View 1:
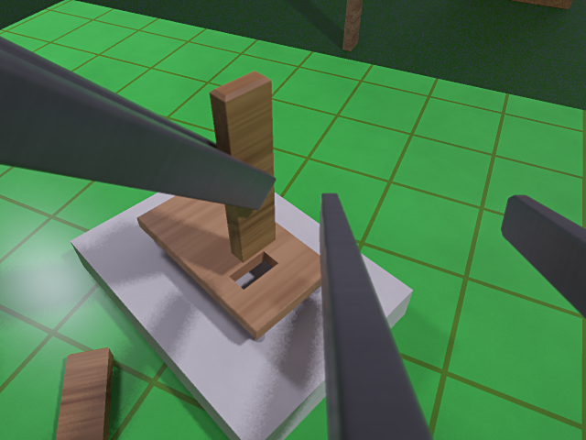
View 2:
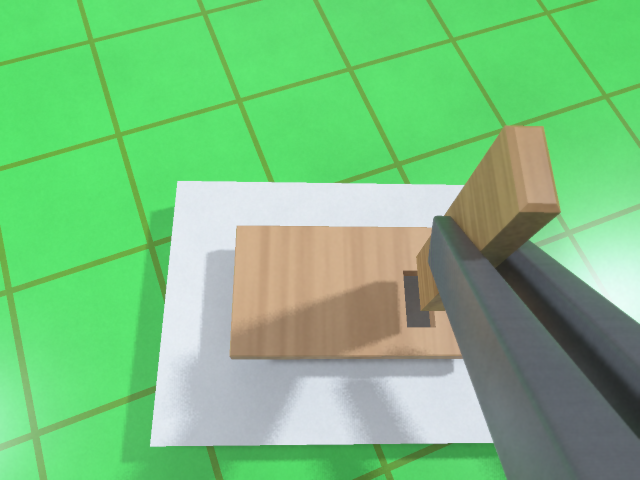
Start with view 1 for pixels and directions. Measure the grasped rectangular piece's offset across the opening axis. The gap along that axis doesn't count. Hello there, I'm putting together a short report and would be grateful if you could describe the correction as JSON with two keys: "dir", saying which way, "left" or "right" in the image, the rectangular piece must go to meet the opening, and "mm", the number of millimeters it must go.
{"dir": "left", "mm": 0.7}

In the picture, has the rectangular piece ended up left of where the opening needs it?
No

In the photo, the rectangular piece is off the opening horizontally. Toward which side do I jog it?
The left side
